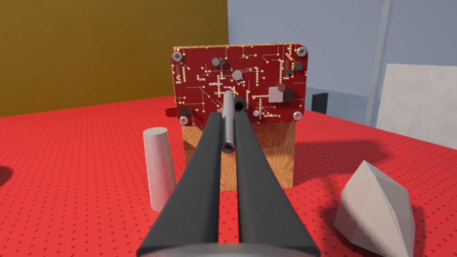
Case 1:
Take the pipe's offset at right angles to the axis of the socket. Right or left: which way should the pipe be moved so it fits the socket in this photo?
right
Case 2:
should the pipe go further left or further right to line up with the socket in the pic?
further right
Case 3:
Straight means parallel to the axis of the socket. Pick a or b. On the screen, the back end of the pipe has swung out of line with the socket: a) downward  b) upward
a
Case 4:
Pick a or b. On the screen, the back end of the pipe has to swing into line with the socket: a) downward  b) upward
b
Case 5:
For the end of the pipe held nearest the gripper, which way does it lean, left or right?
left
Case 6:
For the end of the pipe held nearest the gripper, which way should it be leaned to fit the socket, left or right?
right
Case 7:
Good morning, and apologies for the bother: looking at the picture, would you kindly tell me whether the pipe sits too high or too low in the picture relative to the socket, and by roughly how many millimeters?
Too high, by 10.6 mm
